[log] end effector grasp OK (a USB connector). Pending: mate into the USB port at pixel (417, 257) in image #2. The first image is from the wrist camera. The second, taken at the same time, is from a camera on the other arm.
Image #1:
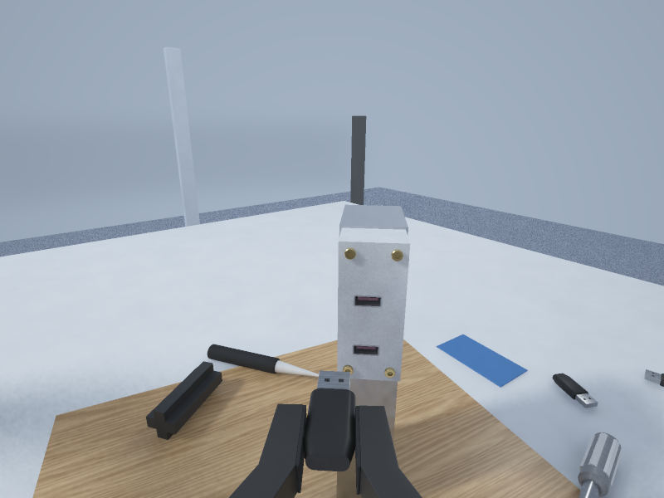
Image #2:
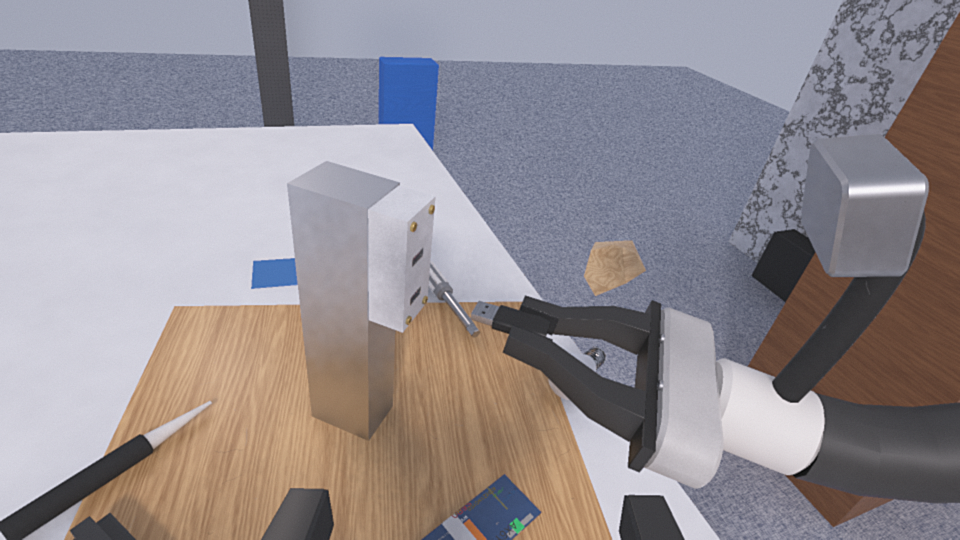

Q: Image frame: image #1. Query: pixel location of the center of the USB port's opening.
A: x=367, y=301
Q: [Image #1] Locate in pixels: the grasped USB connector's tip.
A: x=334, y=375
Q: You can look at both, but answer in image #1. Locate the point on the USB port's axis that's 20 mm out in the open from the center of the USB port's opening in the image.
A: x=367, y=323
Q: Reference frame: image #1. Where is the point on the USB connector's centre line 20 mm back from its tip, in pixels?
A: x=331, y=413
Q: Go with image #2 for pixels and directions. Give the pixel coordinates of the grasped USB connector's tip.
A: x=474, y=309
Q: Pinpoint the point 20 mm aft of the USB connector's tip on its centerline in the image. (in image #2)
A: x=510, y=320
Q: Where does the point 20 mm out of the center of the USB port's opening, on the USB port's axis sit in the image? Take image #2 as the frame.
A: x=451, y=268
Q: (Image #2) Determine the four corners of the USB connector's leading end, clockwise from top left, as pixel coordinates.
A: x=478, y=300, x=477, y=306, x=470, y=319, x=471, y=313
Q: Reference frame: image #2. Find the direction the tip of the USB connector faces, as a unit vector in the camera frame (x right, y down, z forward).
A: [-0.94, -0.27, 0.22]
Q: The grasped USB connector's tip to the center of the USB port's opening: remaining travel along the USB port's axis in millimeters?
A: 40 mm
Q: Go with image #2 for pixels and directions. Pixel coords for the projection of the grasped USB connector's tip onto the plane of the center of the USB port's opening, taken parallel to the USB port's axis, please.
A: x=406, y=286
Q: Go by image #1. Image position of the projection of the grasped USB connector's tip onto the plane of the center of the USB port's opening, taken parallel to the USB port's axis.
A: x=341, y=322
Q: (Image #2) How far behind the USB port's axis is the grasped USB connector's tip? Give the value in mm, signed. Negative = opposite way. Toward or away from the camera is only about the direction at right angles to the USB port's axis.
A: -2
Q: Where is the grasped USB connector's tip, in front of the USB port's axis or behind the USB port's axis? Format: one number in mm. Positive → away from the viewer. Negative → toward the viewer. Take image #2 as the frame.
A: -2
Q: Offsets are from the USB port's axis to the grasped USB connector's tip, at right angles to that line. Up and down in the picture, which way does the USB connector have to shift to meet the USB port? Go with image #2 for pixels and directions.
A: Up
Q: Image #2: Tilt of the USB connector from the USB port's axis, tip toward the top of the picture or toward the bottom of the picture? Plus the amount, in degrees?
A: 2 deg down
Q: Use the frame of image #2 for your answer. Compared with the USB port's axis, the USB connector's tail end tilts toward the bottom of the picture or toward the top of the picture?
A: up
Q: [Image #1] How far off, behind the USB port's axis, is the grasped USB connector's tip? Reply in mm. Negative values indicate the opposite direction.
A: +13
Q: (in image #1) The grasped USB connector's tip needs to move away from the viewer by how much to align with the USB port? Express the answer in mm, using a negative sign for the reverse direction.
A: -13
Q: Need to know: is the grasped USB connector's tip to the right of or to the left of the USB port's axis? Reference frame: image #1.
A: left
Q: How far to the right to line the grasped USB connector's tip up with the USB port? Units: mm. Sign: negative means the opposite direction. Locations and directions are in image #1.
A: +12
